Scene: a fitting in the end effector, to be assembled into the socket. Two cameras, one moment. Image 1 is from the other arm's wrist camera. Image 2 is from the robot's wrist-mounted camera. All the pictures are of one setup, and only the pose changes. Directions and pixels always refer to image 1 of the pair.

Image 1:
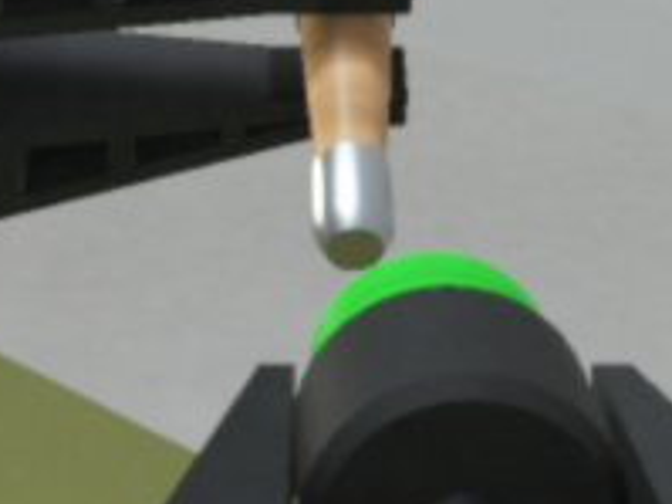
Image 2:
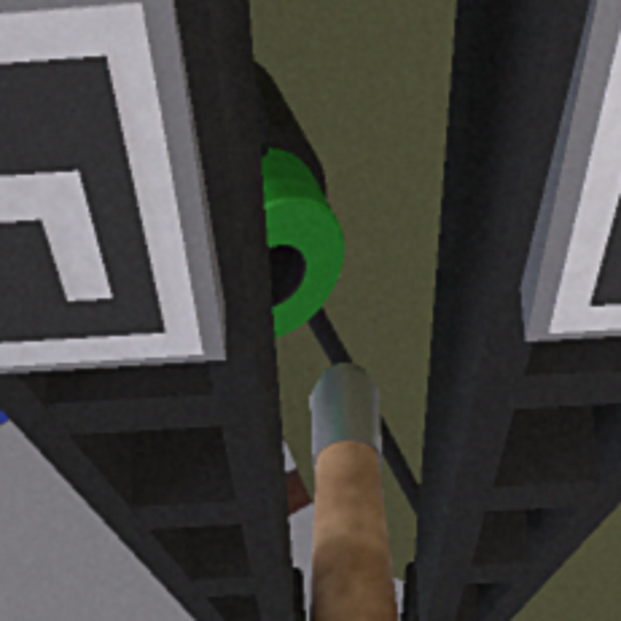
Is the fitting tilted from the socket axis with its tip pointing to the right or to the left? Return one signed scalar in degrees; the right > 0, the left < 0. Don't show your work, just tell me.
-5
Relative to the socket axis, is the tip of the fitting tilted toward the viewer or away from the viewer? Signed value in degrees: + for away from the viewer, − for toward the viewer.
+21
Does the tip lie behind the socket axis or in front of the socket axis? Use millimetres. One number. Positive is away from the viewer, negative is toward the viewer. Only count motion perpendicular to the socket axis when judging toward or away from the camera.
-0.9
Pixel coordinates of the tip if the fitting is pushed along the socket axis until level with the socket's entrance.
[370, 361]
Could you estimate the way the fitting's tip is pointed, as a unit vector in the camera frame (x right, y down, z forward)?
[0.02, 0.57, -0.82]

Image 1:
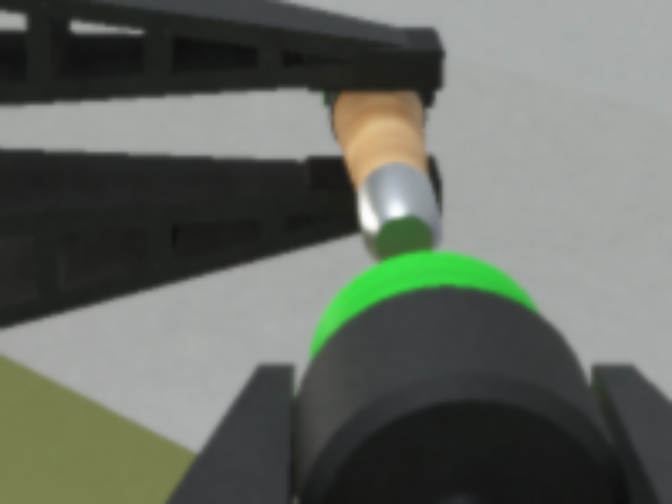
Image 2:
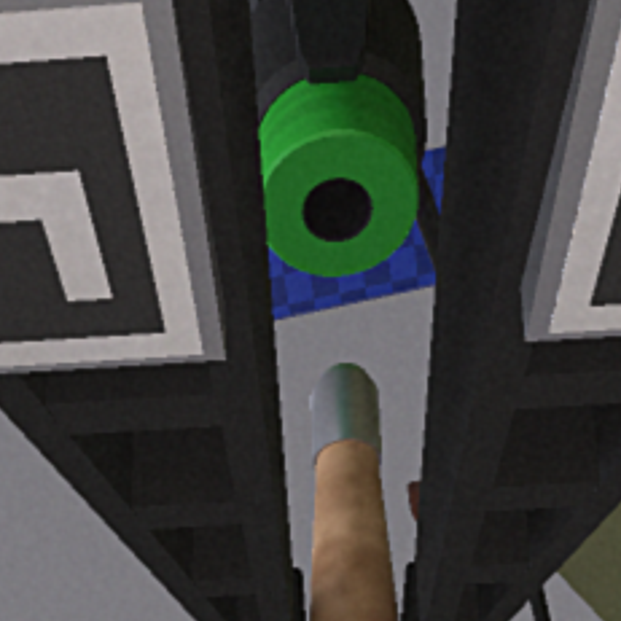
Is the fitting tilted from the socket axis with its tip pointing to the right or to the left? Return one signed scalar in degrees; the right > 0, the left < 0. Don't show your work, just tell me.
0
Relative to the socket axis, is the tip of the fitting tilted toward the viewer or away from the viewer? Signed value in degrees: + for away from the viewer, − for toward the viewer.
0
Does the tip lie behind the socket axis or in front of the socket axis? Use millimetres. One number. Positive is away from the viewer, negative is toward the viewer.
0.0
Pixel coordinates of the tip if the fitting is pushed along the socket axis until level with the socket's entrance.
[429, 362]
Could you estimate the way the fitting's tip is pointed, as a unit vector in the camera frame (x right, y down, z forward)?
[0.04, 0.23, -0.97]
